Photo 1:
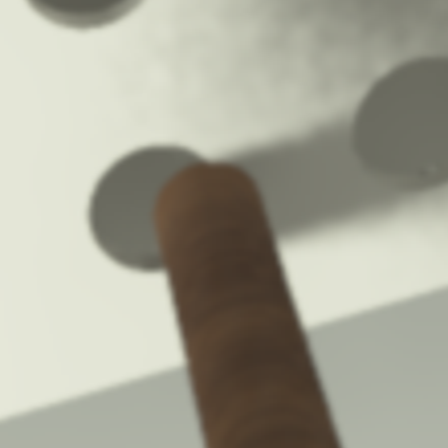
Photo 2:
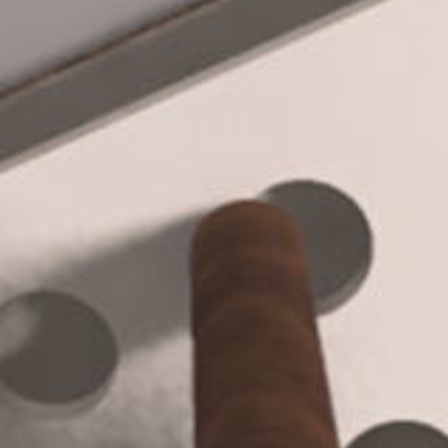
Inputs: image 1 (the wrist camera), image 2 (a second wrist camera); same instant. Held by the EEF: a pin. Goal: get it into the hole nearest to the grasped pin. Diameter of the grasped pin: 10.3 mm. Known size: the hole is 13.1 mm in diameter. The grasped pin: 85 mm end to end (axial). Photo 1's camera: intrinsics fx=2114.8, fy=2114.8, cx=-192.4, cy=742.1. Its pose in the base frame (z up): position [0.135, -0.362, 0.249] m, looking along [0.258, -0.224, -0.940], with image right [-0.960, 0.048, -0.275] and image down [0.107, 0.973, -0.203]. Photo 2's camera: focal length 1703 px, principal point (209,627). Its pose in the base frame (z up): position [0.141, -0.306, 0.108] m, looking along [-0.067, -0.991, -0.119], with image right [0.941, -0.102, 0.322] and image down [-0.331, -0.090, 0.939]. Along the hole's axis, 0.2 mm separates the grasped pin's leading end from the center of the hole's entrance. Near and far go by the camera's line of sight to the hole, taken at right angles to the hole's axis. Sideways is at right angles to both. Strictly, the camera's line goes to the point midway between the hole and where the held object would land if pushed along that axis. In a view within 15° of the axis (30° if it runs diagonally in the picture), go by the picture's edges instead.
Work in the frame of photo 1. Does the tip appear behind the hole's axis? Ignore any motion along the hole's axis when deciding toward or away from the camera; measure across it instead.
Yes
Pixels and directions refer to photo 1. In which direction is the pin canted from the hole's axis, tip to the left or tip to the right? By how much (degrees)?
1° right
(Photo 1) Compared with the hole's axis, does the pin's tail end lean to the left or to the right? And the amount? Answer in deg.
1° left
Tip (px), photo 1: (207,211)
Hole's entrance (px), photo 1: (156,209)
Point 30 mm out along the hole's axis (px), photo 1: (197,363)
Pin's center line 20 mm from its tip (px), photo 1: (234,310)
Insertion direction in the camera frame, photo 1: [0.01, -0.63, 0.78]
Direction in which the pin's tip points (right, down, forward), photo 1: [0.03, -0.63, 0.78]
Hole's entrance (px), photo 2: (300,251)
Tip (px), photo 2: (246,255)
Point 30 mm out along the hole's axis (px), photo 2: (319,393)
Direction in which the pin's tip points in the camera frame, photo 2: [-0.02, -0.54, 0.84]
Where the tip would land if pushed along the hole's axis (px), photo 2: (246,254)
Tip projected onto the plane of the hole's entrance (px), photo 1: (207,210)
